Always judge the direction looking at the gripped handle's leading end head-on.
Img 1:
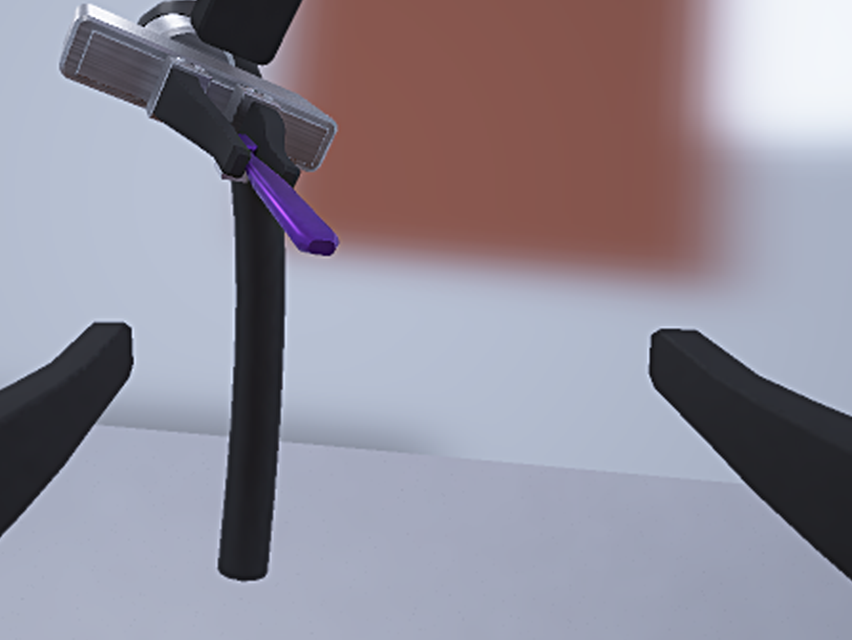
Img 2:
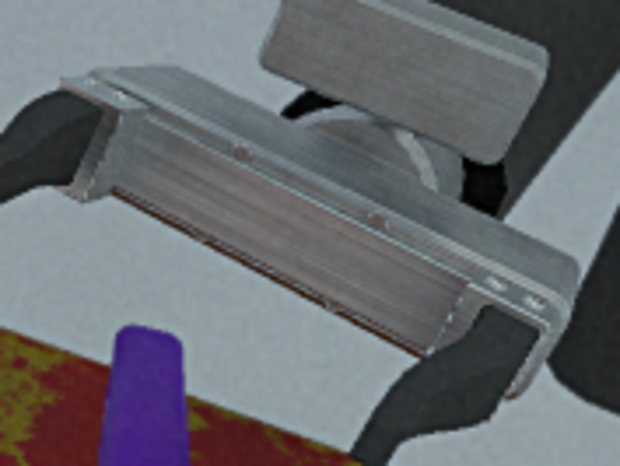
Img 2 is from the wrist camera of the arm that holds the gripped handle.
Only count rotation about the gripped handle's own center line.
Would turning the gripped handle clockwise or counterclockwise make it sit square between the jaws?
Clockwise

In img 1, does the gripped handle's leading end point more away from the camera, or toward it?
Toward
